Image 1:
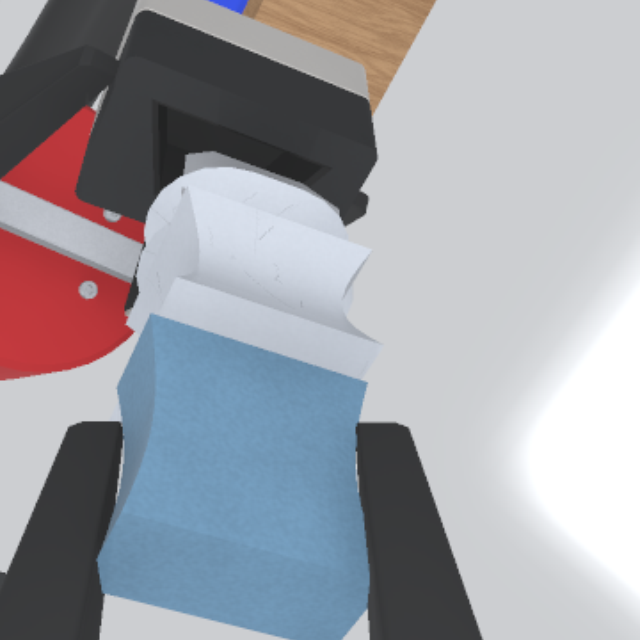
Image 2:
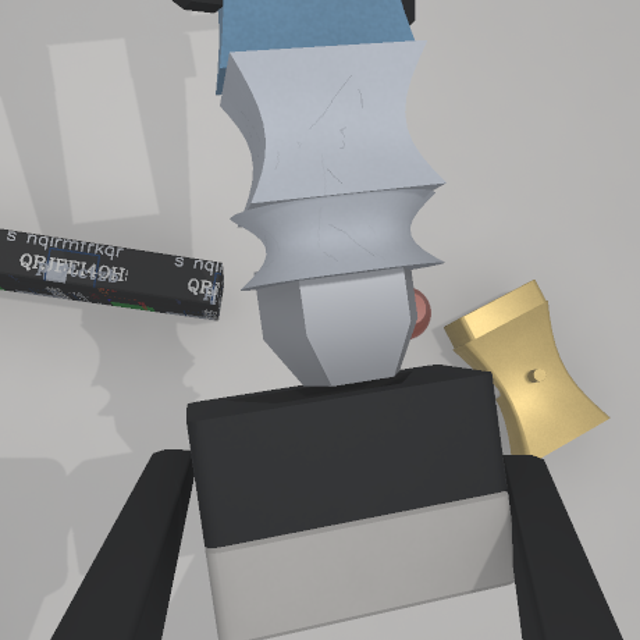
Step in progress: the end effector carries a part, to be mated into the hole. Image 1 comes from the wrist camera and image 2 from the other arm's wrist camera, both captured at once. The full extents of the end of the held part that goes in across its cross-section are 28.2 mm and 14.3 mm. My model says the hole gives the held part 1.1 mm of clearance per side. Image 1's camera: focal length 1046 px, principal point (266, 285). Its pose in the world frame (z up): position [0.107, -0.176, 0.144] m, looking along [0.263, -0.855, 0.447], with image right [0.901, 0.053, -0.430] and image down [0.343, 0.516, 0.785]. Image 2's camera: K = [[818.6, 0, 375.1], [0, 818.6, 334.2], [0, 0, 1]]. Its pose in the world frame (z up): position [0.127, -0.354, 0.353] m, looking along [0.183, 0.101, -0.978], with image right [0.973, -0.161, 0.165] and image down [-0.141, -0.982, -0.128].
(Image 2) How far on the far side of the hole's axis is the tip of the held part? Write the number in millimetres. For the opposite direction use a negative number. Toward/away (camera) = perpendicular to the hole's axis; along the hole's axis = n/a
0.9

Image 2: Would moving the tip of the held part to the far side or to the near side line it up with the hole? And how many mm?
0.9 mm to the near side

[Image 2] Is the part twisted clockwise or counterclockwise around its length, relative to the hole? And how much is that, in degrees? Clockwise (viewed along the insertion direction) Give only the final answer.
1 degree counterclockwise

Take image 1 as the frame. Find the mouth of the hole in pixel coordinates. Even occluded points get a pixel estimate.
(224, 175)

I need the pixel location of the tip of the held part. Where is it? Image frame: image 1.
(249, 186)

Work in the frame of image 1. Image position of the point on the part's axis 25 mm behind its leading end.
(246, 271)

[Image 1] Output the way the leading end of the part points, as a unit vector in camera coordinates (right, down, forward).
[0.01, -0.62, 0.78]

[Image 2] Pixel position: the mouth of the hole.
(330, 389)

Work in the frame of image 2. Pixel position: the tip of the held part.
(357, 379)

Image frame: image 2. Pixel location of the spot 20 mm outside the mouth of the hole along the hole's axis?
(313, 270)

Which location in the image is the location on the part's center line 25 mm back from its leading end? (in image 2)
(337, 233)

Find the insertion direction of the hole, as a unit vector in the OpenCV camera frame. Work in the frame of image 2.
[0.14, 0.99, 0.04]

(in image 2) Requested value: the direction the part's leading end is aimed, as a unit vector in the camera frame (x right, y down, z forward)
[0.14, 0.99, 0.04]

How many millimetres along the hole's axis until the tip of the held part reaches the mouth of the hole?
0.8 mm

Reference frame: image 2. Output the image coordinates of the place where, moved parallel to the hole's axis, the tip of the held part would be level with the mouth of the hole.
(358, 384)

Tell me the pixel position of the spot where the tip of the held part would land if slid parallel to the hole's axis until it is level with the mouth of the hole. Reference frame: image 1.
(249, 184)
